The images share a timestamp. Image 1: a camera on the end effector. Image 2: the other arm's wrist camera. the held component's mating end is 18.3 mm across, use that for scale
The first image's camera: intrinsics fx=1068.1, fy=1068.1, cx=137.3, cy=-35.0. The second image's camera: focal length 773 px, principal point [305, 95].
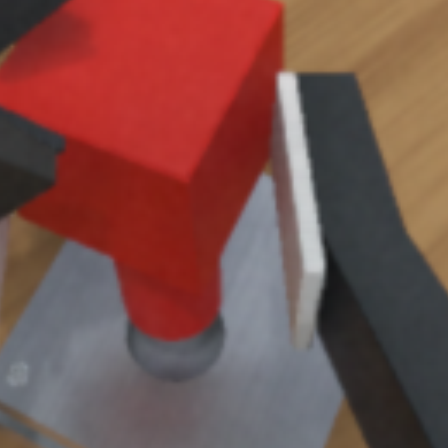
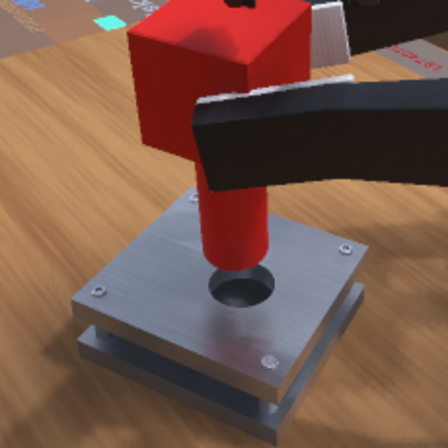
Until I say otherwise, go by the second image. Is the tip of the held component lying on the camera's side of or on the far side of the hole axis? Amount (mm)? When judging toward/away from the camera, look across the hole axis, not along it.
Camera's side, 1 mm
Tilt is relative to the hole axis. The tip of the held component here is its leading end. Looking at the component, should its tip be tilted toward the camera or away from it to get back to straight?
toward
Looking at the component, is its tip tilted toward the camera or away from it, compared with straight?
away
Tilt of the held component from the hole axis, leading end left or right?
Right
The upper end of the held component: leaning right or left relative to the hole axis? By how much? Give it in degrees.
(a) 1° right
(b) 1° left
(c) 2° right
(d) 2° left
d
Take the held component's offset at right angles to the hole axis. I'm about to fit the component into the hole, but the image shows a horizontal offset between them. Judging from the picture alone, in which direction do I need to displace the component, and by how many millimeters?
Right, 2 mm.
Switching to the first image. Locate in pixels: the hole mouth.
[175, 331]
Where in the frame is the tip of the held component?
[172, 291]
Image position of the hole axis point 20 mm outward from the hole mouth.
[177, 287]
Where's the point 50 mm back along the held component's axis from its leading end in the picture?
[148, 140]
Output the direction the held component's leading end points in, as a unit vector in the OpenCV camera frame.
[0.10, 0.67, 0.74]
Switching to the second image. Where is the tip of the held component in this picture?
[235, 246]
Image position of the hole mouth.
[241, 283]
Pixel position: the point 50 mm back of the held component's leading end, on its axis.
[226, 97]
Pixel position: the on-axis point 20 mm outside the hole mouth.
[241, 228]
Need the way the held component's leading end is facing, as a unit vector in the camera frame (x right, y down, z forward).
[-0.01, 0.83, 0.56]
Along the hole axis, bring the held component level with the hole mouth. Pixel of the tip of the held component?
[236, 285]
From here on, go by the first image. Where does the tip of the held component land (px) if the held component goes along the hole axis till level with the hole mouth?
[171, 322]
